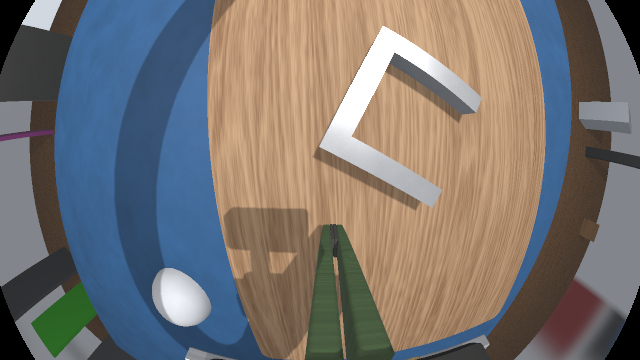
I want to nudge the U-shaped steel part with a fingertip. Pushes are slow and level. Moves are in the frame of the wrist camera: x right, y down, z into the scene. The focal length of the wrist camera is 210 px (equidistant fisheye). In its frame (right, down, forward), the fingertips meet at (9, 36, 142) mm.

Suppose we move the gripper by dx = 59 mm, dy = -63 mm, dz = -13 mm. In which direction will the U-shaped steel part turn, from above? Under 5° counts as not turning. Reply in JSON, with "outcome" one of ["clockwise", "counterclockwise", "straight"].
{"outcome": "counterclockwise"}

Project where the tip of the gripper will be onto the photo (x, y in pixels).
(420, 139)
